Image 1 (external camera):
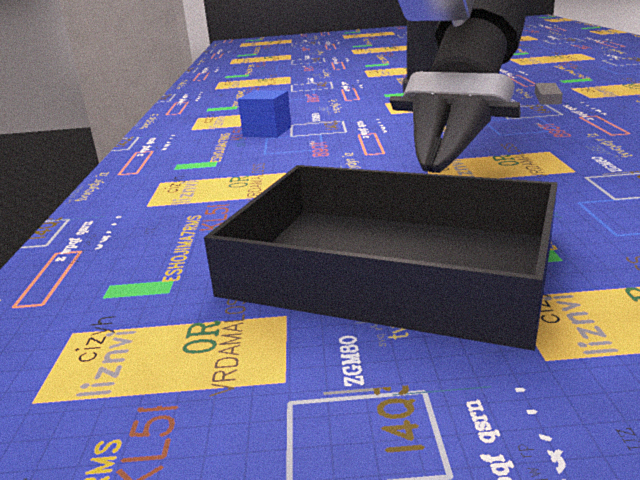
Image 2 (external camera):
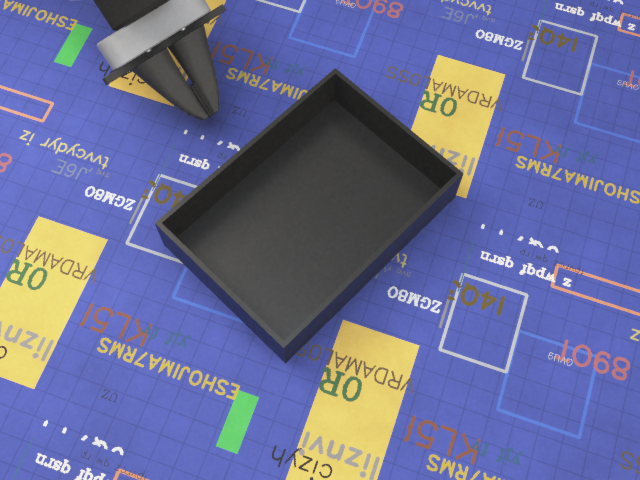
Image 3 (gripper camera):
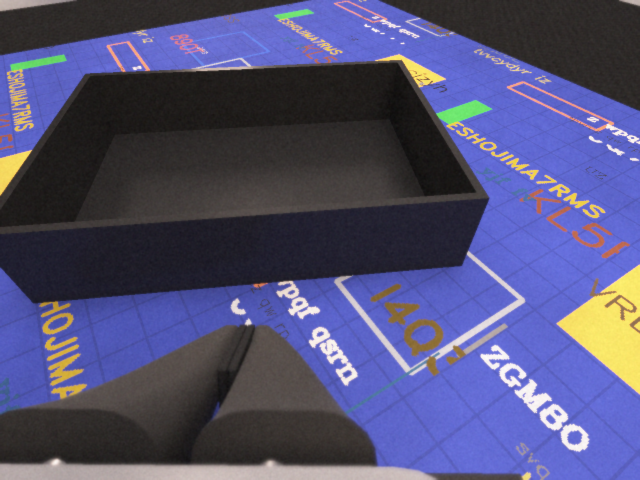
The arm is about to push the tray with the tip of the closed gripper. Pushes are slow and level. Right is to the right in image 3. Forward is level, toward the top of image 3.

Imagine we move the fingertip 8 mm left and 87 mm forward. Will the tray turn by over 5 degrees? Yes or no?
No

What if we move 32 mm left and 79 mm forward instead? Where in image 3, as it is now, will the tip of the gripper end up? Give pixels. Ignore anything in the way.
(203, 191)

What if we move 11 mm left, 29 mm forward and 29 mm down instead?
(240, 315)

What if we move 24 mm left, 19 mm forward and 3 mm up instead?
(188, 289)

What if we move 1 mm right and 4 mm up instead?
(248, 334)
